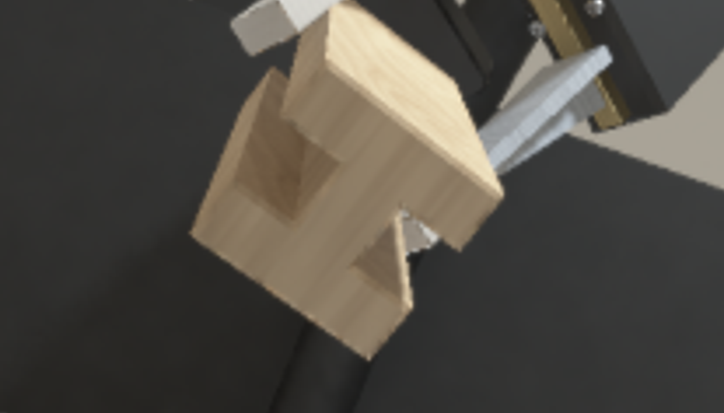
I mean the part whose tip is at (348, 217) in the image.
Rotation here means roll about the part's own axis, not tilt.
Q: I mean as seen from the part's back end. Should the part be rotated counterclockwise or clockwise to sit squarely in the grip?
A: counterclockwise
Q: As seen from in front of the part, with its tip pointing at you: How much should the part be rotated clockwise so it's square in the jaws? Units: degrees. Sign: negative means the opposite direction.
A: 21
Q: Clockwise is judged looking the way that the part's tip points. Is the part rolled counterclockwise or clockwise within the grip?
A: clockwise
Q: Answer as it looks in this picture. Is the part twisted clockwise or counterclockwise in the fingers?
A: counterclockwise
